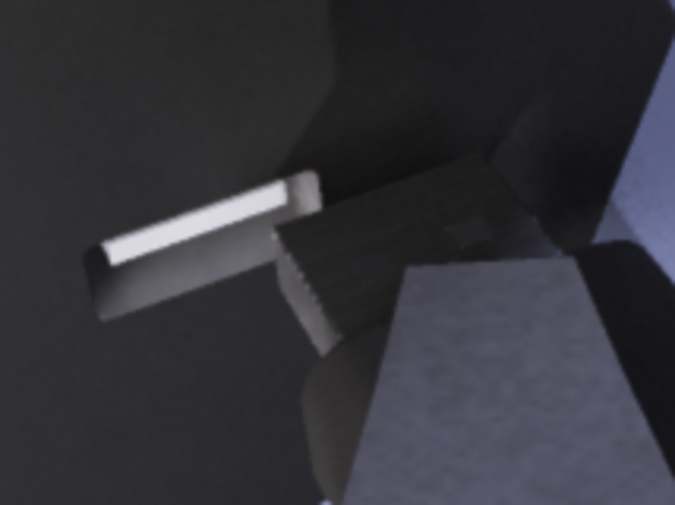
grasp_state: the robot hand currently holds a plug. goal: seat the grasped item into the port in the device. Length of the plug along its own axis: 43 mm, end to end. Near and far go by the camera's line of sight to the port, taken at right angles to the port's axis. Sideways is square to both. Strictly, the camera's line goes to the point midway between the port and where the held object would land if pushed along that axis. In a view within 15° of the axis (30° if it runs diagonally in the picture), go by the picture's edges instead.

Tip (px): (381, 218)
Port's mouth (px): (207, 245)
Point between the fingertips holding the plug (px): (496, 413)
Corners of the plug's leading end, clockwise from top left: (268, 224), (482, 148), (487, 213), (279, 290)
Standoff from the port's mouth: 2 mm
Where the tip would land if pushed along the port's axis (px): (365, 195)

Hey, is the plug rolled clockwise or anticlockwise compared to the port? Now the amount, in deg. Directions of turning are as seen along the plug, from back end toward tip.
0 degrees

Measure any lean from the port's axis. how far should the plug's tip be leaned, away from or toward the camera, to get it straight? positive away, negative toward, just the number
-2°

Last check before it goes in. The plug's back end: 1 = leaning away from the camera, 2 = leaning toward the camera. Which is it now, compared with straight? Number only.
2
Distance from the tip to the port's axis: 9 mm
